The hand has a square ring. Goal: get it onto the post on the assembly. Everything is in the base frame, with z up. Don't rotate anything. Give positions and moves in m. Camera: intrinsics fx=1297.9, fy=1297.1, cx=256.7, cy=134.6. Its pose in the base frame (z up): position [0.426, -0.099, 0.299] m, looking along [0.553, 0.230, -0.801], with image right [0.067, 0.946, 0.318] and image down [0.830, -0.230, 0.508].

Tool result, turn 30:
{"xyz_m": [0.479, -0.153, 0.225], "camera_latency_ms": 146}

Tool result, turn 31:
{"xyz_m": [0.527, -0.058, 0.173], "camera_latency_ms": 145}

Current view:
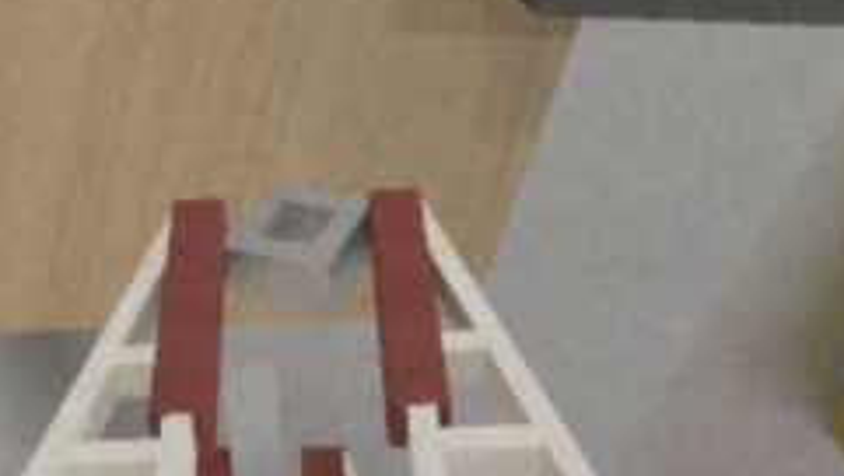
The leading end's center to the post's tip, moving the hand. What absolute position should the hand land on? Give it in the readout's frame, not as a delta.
[0.546, -0.066, 0.170]

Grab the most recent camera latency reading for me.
145 ms
